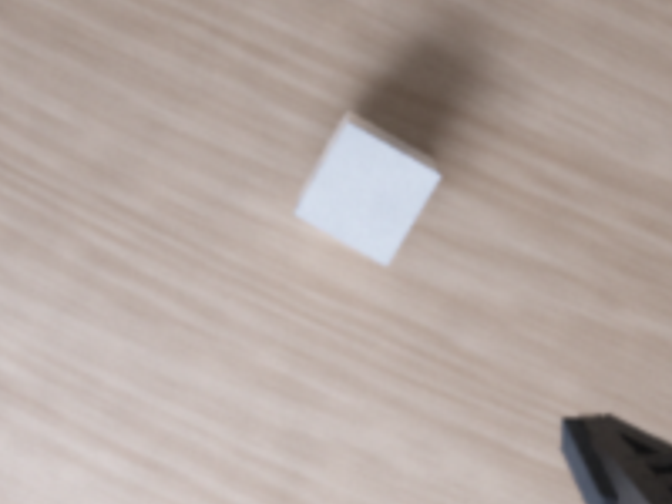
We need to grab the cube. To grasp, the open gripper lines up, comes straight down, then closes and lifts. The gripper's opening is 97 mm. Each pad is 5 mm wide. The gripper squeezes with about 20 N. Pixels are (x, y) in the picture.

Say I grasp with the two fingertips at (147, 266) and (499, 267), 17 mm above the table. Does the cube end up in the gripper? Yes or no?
No
